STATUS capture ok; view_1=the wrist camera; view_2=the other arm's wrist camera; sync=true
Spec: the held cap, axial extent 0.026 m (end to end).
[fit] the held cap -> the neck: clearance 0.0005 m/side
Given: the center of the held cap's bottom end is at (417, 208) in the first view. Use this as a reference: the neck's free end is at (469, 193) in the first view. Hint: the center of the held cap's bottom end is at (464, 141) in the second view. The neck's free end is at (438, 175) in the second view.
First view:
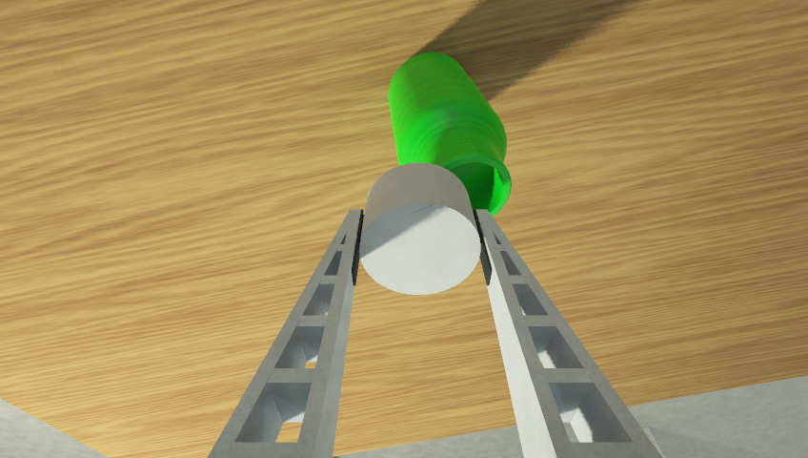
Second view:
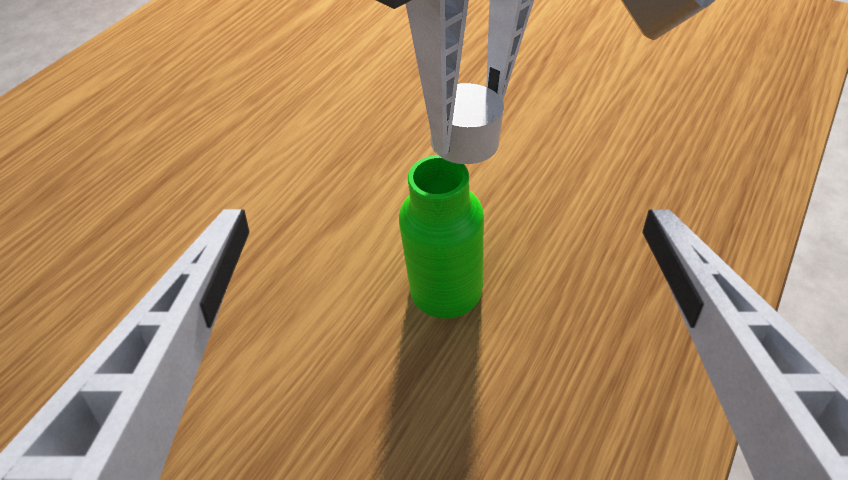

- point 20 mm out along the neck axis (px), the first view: (481, 223)
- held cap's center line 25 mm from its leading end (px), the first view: (419, 250)
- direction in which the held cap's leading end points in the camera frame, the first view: [0.00, -0.61, 0.80]
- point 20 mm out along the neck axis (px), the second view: (436, 150)
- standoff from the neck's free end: 10.4 mm
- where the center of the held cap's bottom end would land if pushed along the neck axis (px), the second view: (464, 154)
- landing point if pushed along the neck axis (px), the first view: (414, 194)
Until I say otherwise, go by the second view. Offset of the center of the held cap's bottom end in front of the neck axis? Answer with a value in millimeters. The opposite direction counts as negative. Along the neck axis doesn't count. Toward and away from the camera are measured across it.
-16.3
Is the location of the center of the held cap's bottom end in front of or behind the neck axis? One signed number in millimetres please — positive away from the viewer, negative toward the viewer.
16.3
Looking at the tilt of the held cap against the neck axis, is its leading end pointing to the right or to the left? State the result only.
left
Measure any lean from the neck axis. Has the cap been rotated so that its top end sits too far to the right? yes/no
yes
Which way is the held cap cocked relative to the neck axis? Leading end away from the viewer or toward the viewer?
toward
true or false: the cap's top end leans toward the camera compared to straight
false
